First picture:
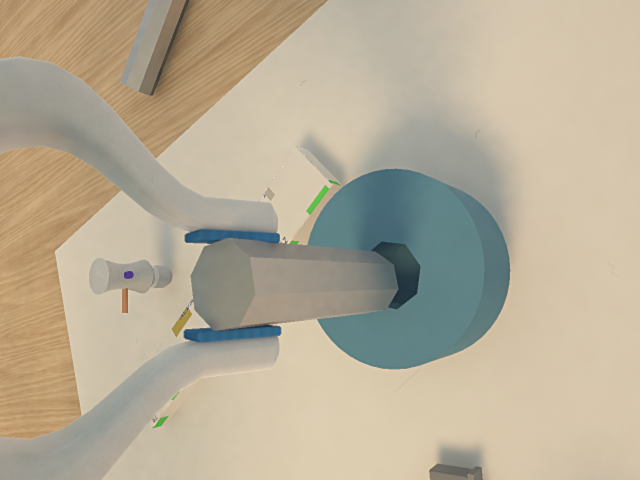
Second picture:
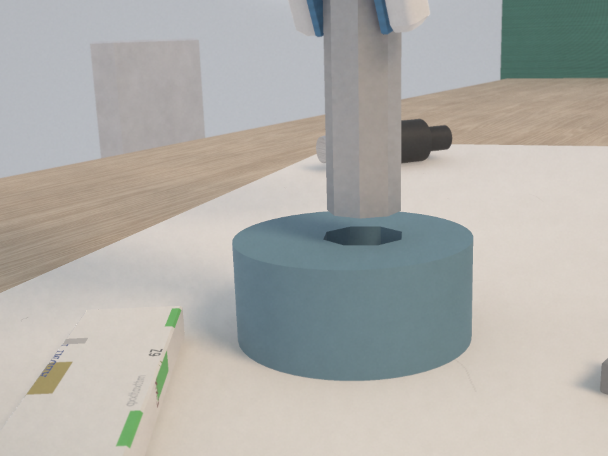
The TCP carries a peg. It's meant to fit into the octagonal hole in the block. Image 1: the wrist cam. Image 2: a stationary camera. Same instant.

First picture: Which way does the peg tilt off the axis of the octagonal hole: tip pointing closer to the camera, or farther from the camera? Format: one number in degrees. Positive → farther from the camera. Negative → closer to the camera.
0

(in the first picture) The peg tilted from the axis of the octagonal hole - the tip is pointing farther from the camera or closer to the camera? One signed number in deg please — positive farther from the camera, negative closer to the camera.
0

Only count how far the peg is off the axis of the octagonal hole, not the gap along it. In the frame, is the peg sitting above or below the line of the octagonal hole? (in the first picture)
Below

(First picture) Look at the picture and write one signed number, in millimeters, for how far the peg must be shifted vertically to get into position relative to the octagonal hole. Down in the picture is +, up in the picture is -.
-2 mm

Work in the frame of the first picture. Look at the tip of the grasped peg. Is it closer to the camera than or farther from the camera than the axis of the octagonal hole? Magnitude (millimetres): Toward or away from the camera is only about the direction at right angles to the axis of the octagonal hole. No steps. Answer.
2 mm farther

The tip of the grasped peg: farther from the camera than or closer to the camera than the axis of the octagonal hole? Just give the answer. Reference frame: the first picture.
farther
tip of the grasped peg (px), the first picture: (370, 282)
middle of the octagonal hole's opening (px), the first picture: (389, 274)
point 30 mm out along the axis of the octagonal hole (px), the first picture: (337, 273)
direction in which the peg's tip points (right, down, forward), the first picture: [0.58, 0.07, 0.81]
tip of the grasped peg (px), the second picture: (363, 210)
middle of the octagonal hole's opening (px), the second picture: (363, 235)
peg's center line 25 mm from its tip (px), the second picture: (362, 114)
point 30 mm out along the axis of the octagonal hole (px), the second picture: (361, 123)
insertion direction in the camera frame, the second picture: [0.04, 0.97, 0.24]
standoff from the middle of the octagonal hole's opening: 8 mm
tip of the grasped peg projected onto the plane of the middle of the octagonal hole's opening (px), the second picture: (364, 238)
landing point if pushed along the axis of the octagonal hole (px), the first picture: (382, 282)

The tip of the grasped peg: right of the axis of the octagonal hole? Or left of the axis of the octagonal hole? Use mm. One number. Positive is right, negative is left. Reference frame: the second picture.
0
